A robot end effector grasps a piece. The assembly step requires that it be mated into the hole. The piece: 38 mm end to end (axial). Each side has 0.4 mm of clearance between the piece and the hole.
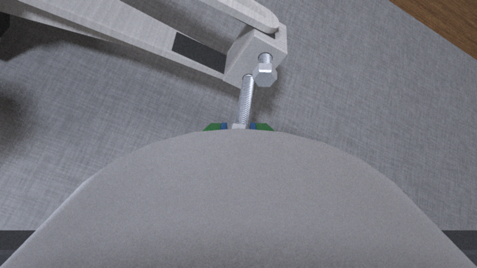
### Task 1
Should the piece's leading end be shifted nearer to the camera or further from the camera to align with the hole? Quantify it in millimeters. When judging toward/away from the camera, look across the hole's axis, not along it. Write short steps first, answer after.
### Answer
Tip at [249, 79], hole at [249, 79]
Gap along the axis ≈ 2.4 mm
Pushed straight in, it lands at [249, 75]
Its miss has a component of 3.4 px nearer to the camera
Scale that way ≈ 1.6 px/mm
Offset = 3.4 / 1.6 = 2.1 mm
Answer: further, 2.1 mm

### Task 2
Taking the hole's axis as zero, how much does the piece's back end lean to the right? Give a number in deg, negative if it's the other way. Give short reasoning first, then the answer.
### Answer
Tip at [249, 79]
30 mm back along its center line: [240, 125]
If it were straight, that would be at [245, 124]
The difference has a component of 5.0 px to the left
At about 2.35 px/mm, that's 5.0 / 2.35 = 2.1 mm
Its back end leans asin(2.1 / 30) = 4° that way, so its tip points to the right
Answer: -4
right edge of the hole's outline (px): [255, 79]
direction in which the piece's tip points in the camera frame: [0.14, -0.77, 0.62]
